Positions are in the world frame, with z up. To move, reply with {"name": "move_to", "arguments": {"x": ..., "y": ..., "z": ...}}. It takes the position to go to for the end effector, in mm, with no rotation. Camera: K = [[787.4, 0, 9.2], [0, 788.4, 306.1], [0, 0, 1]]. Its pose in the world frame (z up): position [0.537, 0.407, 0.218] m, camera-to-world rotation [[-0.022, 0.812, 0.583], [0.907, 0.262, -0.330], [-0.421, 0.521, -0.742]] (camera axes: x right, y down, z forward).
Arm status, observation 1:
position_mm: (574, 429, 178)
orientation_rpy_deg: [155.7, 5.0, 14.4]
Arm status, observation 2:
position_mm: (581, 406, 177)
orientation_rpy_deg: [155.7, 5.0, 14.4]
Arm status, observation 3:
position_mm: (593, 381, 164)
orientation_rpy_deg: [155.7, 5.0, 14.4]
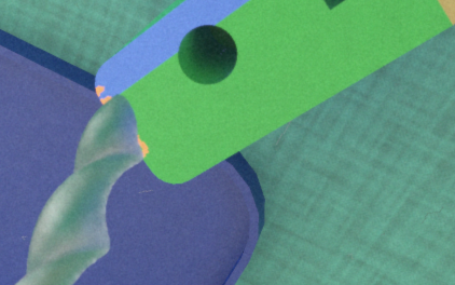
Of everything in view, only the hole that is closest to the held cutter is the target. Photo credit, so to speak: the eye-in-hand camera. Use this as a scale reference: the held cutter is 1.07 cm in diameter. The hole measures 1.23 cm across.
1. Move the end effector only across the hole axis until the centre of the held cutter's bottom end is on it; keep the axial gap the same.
{"name": "move_to", "arguments": {"x": 592, "y": 386, "z": 164}}
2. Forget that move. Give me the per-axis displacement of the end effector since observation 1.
(19, -48, -14)
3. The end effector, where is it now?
(593, 381, 164)
